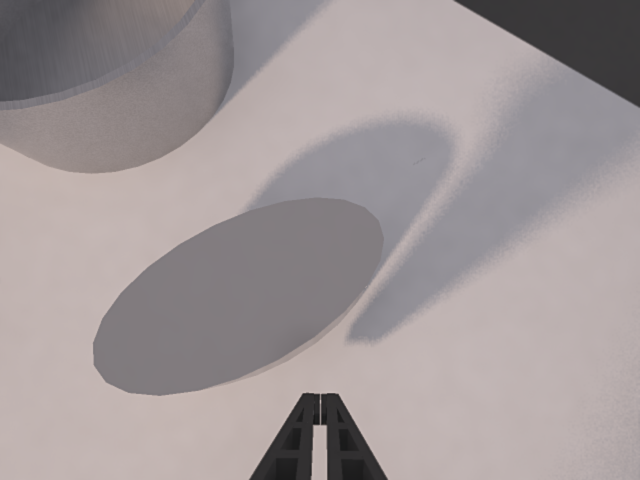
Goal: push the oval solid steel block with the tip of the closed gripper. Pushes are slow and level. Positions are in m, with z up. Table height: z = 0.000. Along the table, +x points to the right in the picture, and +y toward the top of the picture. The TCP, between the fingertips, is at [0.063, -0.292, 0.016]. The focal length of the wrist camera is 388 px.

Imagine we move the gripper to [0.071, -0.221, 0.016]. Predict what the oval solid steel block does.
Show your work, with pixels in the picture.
The push goes from [320, 398] to [338, 217].
In the picture, it goes mostly up.
The center of mass is at [253, 298].
The push's line passes right of the center of mass.
Pushing up, right of the center of mass, turns it counterclockwise.
Answer: It slides, and turns counterclockwise by about 35° (seen from above).
